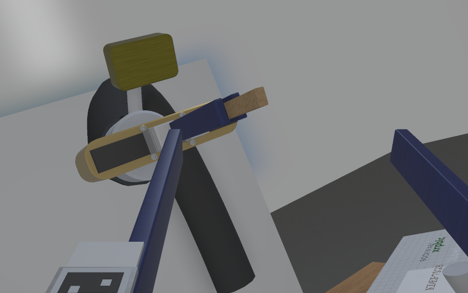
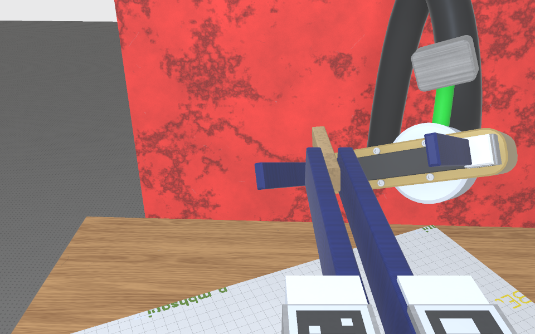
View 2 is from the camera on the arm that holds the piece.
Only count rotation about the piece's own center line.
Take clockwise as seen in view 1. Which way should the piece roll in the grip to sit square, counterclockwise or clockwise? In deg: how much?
counterclockwise, 4 degrees
